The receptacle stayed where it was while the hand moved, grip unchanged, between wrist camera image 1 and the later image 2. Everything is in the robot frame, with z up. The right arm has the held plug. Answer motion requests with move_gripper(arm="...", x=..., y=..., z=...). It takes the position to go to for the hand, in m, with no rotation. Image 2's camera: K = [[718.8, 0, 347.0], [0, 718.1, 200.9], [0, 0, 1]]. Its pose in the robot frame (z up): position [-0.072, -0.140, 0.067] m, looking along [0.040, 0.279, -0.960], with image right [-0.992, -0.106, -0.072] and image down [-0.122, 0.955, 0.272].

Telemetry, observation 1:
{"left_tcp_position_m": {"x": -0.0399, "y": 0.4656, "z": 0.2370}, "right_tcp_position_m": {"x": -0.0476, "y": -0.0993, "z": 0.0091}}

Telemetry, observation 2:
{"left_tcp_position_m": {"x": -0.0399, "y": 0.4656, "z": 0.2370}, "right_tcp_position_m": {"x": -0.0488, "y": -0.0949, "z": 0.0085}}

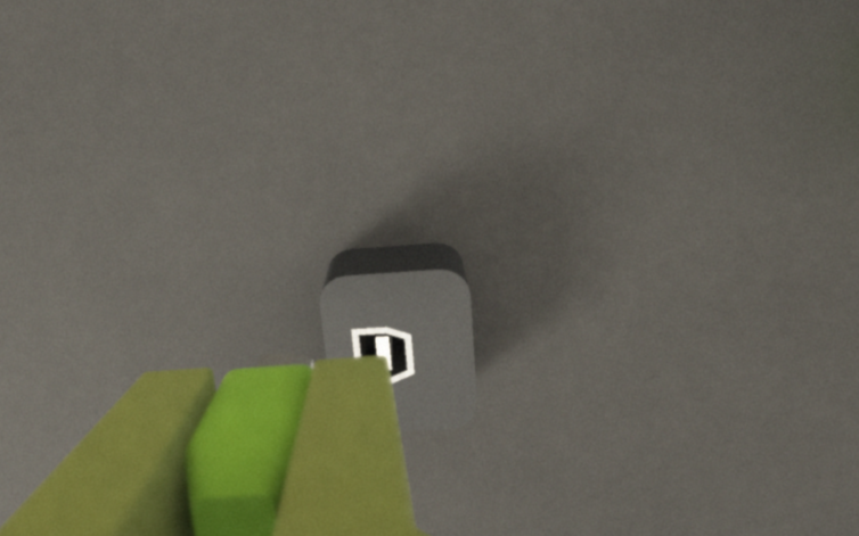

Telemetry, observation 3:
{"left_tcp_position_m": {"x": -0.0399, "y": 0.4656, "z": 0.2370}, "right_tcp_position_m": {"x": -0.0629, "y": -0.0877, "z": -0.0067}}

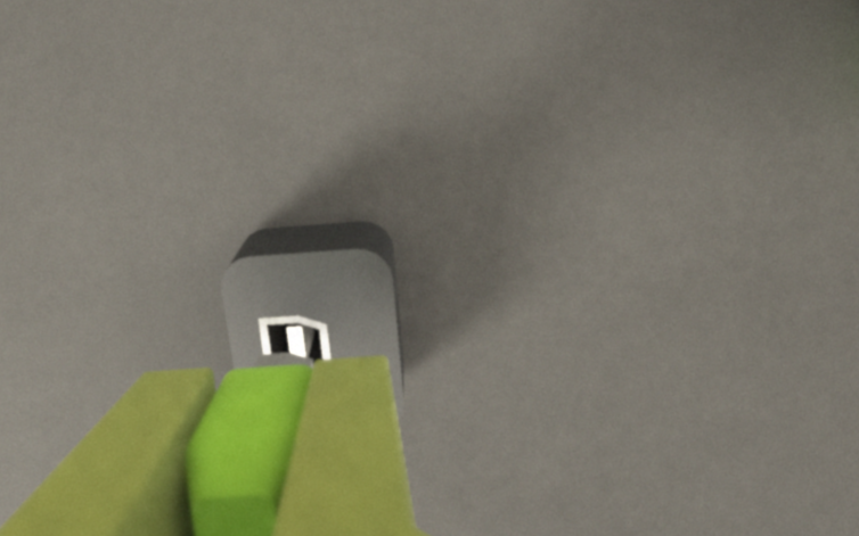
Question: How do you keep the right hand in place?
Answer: move_gripper(arm="right", x=-0.0629, y=-0.0877, z=-0.0067)
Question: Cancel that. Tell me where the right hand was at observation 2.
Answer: {"x": -0.0488, "y": -0.0949, "z": 0.0085}
